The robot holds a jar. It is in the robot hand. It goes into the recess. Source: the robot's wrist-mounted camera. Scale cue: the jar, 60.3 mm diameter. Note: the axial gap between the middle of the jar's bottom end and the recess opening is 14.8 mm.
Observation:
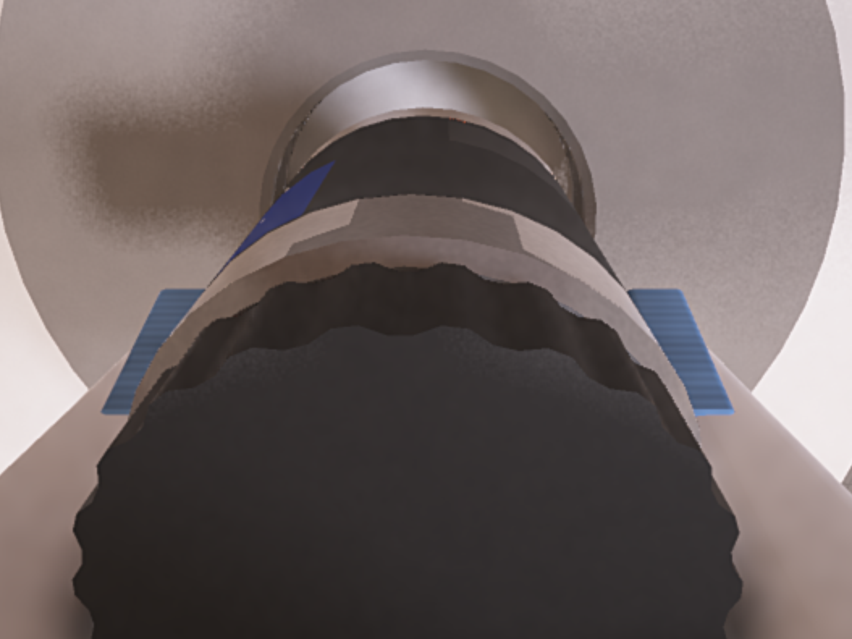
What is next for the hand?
It's lined up and straight, so push it straight in.
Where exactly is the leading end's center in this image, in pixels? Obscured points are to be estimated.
(426, 263)
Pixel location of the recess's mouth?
(428, 233)
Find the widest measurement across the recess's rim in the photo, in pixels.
318 px
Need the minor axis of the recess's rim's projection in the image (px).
307 px
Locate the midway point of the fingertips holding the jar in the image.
(422, 328)
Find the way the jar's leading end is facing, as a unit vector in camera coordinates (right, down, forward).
[0.00, -0.48, 0.88]
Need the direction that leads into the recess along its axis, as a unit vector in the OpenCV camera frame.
[0.00, -0.48, 0.88]
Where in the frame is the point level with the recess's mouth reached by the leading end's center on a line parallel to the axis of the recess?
(427, 239)
